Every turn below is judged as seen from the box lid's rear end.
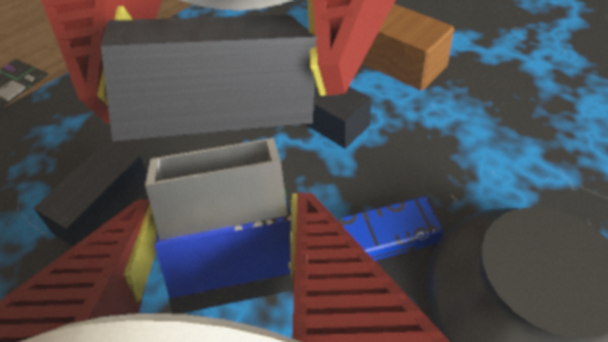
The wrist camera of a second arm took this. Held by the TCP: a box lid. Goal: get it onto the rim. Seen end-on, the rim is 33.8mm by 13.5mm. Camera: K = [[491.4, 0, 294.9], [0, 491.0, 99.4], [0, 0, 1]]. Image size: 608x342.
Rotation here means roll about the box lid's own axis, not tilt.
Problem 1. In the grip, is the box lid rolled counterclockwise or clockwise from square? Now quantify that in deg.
Counterclockwise, 22 degrees
